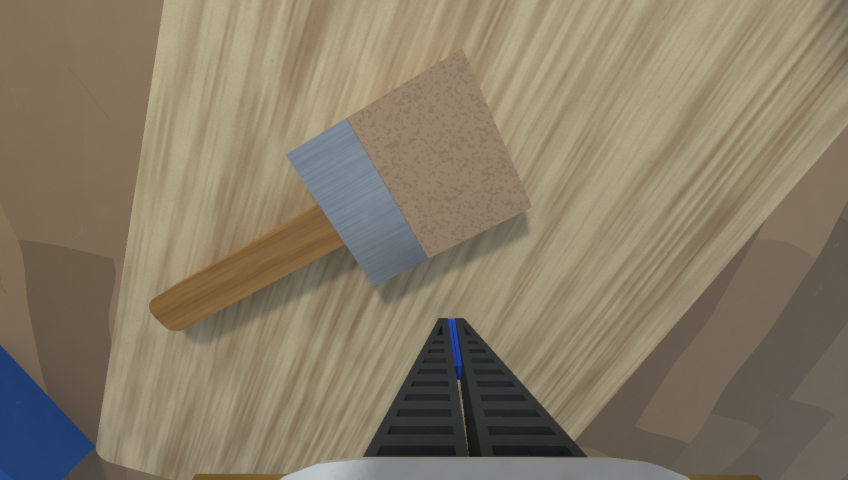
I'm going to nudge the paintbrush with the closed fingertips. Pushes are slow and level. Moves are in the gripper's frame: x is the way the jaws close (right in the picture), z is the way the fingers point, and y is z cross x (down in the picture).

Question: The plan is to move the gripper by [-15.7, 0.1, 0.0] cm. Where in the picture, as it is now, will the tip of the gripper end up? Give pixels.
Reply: [113, 325]

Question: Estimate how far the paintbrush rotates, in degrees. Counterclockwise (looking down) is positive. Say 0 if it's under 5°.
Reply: 0
